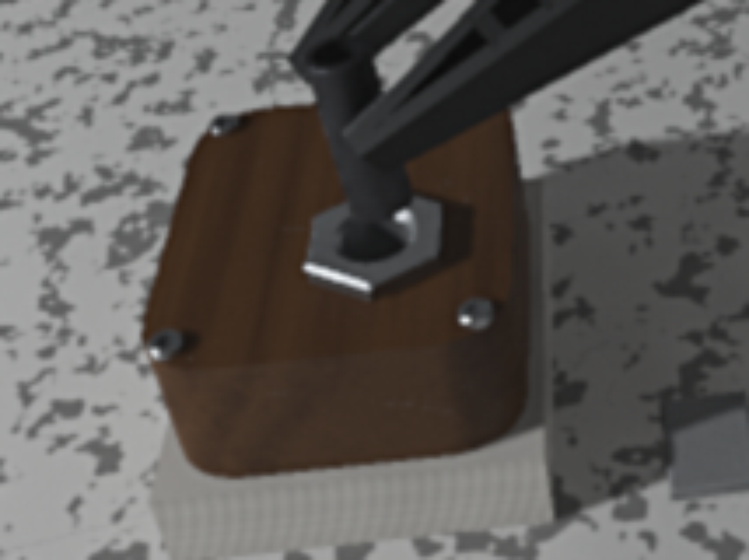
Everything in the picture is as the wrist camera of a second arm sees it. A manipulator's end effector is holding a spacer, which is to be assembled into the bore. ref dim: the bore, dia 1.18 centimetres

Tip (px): (382, 202)
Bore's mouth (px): (374, 234)
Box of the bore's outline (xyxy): [339, 210, 409, 258]
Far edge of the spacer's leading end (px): (378, 184)
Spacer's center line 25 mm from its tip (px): (342, 72)
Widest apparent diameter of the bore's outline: 71 px
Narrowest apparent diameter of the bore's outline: 45 px
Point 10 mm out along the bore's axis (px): (364, 189)
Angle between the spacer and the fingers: 64°
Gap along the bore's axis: 16.1 mm
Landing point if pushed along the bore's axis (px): (398, 275)
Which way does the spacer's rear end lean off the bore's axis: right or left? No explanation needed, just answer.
Left
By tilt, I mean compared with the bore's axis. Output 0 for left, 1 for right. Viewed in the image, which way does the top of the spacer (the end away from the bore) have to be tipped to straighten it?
1
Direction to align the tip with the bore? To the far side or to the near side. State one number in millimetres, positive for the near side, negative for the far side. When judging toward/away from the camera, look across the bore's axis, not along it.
-11.5
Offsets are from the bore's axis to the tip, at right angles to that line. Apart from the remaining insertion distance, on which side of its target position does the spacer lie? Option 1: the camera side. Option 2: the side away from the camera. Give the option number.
1
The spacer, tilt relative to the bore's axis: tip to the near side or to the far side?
Near side
